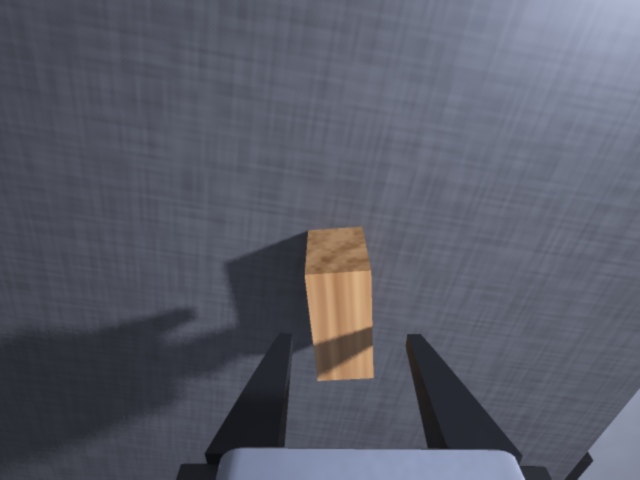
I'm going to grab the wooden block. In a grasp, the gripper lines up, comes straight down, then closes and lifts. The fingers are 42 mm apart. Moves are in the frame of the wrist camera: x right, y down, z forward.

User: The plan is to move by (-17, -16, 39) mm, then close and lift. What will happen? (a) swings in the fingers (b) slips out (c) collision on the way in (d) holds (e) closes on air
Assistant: c

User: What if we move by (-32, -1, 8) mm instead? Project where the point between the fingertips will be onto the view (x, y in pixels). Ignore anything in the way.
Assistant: (265, 331)

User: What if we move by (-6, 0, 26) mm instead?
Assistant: (330, 324)
